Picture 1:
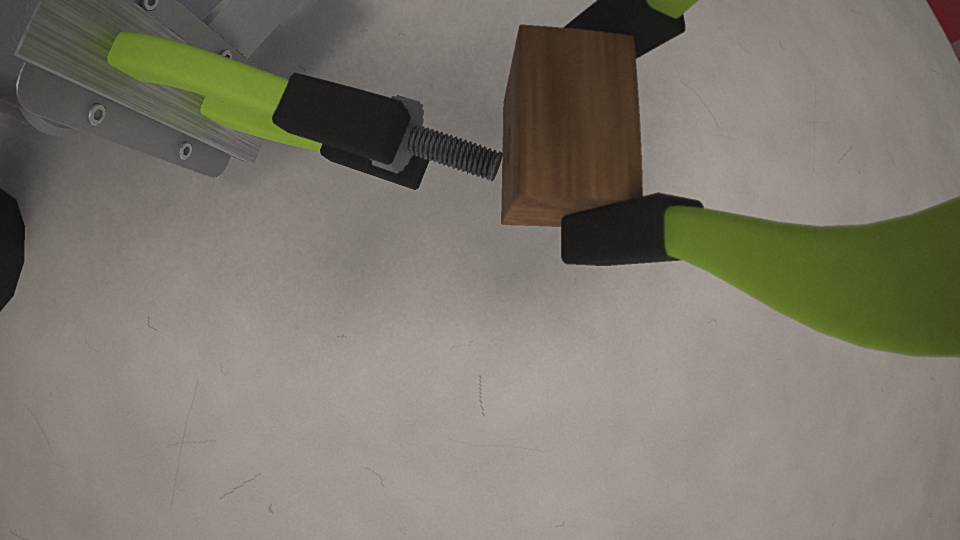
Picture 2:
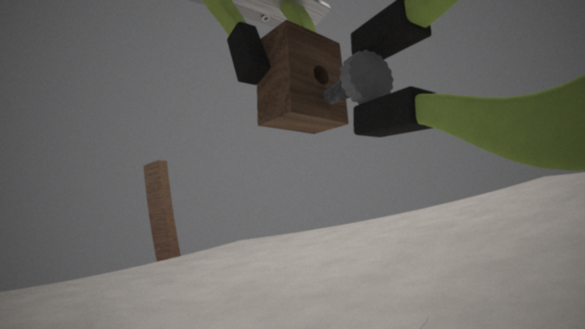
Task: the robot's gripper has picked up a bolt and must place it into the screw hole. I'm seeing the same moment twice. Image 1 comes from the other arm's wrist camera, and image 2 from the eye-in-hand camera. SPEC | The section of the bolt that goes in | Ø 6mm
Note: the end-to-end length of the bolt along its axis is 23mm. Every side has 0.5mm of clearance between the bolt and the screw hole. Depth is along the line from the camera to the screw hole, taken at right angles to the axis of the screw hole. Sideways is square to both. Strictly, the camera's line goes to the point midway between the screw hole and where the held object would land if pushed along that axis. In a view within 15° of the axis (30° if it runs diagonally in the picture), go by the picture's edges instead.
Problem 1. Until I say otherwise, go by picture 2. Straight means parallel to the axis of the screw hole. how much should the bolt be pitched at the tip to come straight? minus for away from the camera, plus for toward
+19.7°
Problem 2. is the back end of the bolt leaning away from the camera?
no
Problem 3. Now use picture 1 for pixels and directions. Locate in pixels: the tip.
(497, 167)
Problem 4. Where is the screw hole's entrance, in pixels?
(508, 144)
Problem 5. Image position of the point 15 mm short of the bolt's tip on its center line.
(422, 142)
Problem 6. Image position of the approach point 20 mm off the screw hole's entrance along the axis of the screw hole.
(390, 141)
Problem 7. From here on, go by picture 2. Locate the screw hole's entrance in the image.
(321, 74)
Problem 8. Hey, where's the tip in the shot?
(331, 95)
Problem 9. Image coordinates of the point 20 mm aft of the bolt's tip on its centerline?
(366, 78)
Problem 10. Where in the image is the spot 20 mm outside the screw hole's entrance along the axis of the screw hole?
(370, 52)
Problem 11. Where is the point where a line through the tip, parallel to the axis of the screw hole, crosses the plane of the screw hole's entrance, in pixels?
(328, 96)
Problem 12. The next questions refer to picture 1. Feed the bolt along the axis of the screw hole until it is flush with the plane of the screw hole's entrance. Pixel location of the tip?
(504, 167)
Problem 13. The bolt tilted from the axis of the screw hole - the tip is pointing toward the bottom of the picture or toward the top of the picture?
Down
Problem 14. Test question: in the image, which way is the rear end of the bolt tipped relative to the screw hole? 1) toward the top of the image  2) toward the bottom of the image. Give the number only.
1
